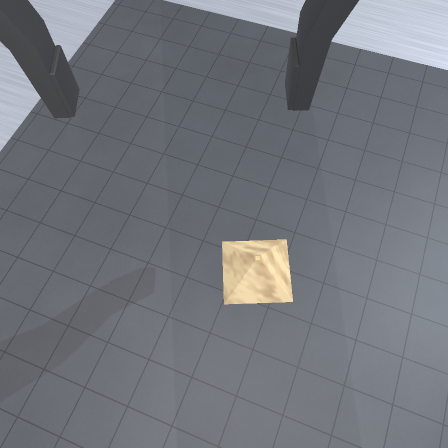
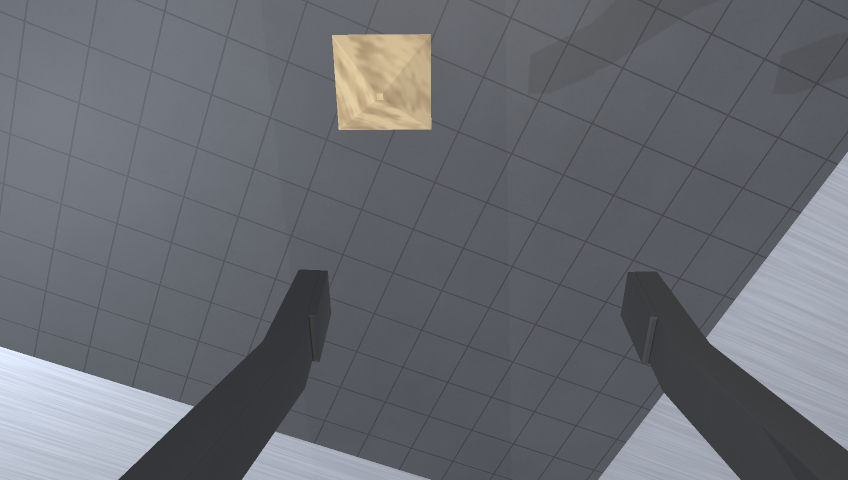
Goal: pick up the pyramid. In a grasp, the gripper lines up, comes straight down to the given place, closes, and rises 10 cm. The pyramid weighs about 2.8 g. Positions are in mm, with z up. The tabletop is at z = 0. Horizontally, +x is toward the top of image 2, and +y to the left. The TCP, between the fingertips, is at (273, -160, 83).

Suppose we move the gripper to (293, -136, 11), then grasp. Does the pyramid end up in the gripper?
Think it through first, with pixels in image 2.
Open fingertips: (280, 107) and (493, 107)
Their height above the table: 11 mm
Way in: clear.
The fingers overlap it by 4 mm from their tips.
They meet a corner or a slope.
That's too steep for friction to hold.
Answer: No

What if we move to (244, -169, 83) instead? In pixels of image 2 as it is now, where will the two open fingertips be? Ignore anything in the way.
(375, 394) and (644, 396)

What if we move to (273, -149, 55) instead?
(302, 232) and (552, 233)

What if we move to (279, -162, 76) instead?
(341, 250) and (628, 251)

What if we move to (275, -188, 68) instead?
(456, 251) and (728, 252)

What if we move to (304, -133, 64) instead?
(213, 126) and (501, 127)

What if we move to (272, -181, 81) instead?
(425, 290) and (714, 291)

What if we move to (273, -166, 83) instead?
(357, 292) and (651, 293)
